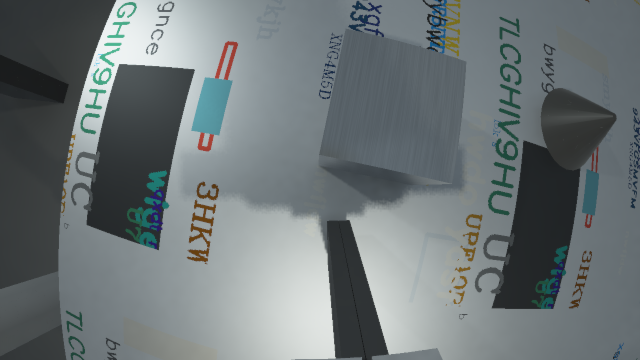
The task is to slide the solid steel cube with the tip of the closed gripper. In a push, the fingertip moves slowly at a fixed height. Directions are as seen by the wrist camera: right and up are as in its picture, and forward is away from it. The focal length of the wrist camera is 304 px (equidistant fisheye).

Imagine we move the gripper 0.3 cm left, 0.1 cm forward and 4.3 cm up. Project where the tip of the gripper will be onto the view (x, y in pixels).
[332, 152]

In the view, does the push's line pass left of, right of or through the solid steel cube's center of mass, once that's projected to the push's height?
Left of it

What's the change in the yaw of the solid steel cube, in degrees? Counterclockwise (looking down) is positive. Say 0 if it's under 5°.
-23

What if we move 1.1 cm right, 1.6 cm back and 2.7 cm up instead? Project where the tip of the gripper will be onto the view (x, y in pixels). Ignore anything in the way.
[365, 186]
